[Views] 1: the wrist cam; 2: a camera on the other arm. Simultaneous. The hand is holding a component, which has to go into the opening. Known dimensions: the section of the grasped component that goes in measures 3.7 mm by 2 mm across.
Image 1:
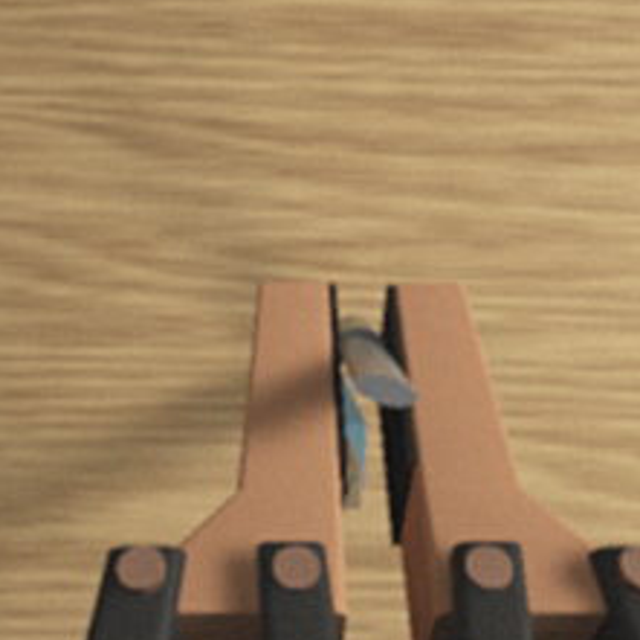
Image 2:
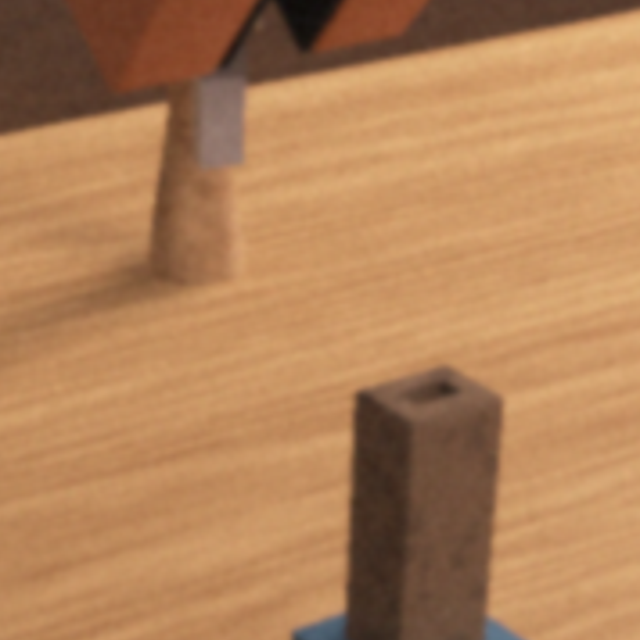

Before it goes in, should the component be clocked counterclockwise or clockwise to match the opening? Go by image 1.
counterclockwise
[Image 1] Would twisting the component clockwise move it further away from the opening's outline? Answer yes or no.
Yes
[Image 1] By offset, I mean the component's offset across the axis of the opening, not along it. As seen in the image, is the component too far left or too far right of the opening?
Too far right
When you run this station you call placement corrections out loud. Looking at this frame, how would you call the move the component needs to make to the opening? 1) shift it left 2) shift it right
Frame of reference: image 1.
1
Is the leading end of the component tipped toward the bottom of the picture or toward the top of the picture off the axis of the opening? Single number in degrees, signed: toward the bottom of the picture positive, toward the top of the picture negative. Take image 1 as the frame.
-0.7
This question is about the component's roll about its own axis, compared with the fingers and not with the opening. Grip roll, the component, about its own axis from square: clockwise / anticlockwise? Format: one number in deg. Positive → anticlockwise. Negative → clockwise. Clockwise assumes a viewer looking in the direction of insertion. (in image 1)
-15.4
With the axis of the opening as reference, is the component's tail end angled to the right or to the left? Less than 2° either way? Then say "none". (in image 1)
none
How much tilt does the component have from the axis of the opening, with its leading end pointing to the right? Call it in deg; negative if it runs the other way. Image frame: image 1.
+0.3
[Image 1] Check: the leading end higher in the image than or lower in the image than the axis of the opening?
Higher
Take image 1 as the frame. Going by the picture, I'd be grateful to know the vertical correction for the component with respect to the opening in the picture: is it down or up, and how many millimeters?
Down, 29.1 mm
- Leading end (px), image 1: [346, 324]
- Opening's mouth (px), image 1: [336, 489]
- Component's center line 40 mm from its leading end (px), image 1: [375, 374]
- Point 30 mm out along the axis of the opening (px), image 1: [352, 557]
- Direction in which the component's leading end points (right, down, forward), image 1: [0.00, -0.15, 0.99]
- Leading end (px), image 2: [218, 163]
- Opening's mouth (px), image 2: [429, 391]
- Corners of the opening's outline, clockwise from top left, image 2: [396, 392], [441, 379], [462, 391], [417, 404]
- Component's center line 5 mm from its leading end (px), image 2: [219, 102]
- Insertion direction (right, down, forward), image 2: [-0.01, 0.83, 0.55]
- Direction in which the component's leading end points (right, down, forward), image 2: [-0.01, 0.83, 0.56]
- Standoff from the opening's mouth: 8.4 mm
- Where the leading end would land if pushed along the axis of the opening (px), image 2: [218, 262]
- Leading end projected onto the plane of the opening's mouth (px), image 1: [342, 318]
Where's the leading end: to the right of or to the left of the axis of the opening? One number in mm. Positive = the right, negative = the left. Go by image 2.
-16.6
